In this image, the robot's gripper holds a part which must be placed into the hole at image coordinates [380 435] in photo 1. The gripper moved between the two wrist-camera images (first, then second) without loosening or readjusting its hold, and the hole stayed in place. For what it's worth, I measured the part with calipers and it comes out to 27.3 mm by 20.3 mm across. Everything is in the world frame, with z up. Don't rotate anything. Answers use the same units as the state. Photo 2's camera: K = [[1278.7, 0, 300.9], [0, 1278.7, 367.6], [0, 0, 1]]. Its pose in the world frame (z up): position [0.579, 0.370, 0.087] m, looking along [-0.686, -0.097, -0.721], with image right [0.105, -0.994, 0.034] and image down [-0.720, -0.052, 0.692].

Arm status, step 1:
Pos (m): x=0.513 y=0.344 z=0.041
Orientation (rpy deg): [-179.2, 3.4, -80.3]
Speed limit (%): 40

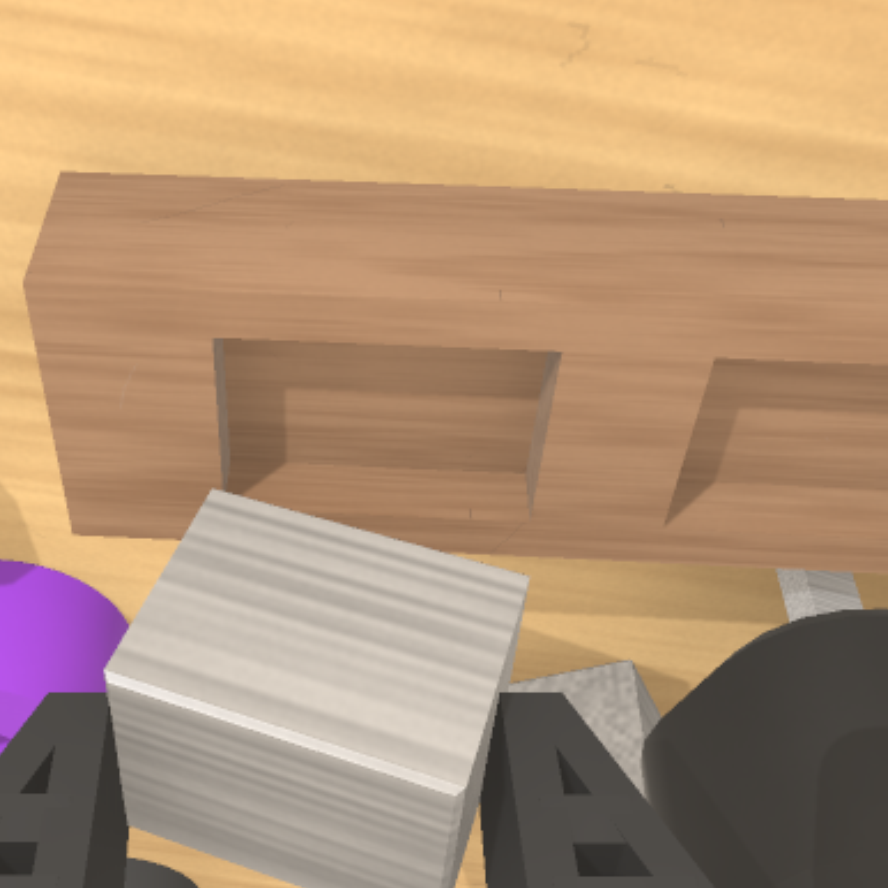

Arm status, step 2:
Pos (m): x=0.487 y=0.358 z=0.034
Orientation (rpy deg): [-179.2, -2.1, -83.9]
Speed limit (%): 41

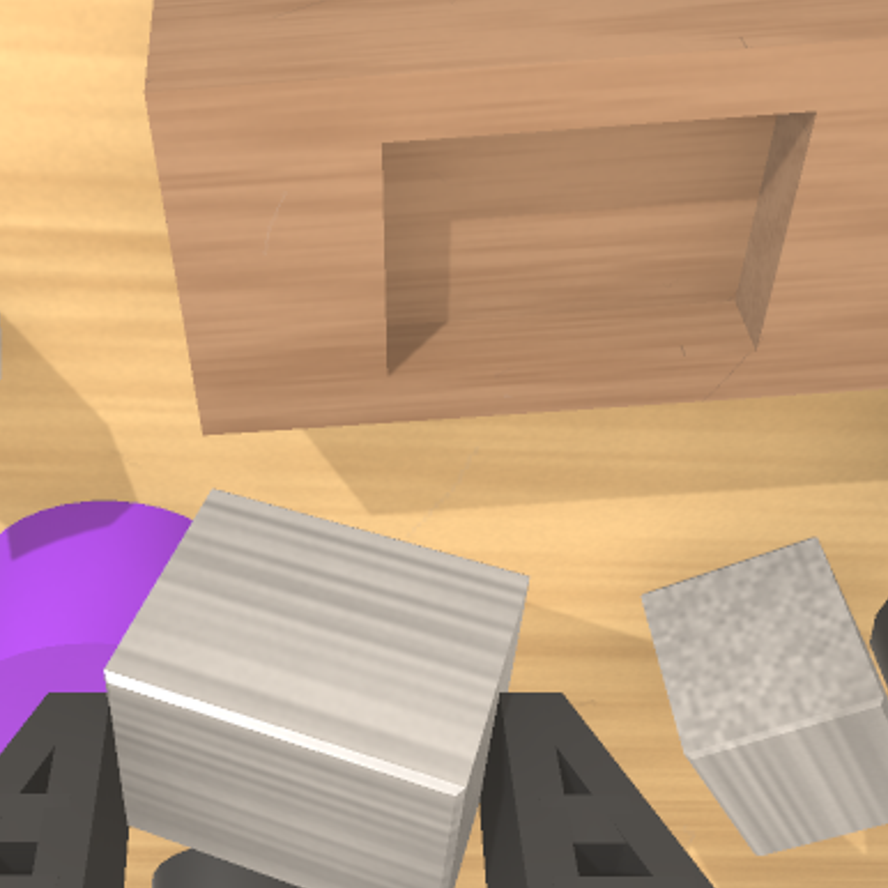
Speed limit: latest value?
41%

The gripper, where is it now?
x=0.487 y=0.358 z=0.034

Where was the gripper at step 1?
x=0.513 y=0.344 z=0.041

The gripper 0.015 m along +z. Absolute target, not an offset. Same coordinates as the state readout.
x=0.487 y=0.358 z=0.049
